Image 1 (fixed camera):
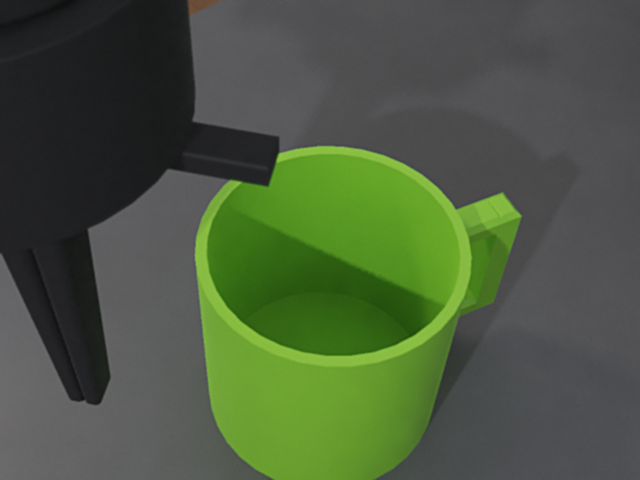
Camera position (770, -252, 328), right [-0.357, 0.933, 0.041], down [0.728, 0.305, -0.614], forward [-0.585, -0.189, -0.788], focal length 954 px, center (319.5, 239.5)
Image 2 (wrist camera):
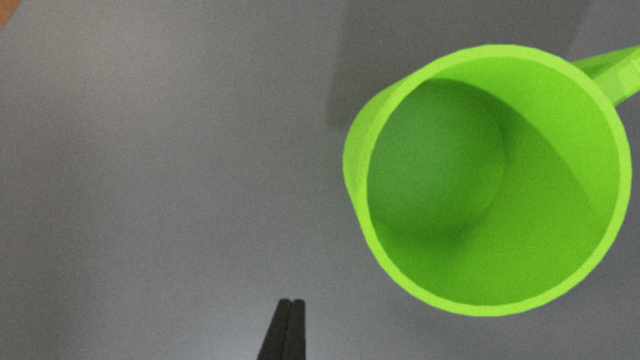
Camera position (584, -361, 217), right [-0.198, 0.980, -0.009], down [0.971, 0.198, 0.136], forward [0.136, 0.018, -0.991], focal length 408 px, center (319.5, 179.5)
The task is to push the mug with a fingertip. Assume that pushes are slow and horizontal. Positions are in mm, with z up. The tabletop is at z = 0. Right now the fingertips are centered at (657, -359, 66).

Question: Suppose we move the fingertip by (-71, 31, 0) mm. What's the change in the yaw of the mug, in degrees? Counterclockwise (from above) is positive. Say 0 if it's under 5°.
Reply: -26
